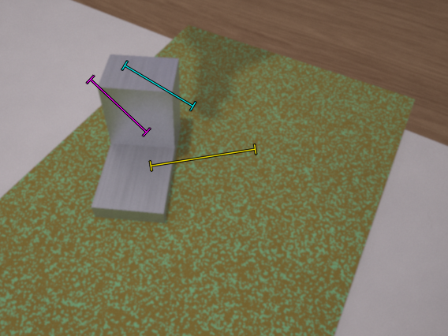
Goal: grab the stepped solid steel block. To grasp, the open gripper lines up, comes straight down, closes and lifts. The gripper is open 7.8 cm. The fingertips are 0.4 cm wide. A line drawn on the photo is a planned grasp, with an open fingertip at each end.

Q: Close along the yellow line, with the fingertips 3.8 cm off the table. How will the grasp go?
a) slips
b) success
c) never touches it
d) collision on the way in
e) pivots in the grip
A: c
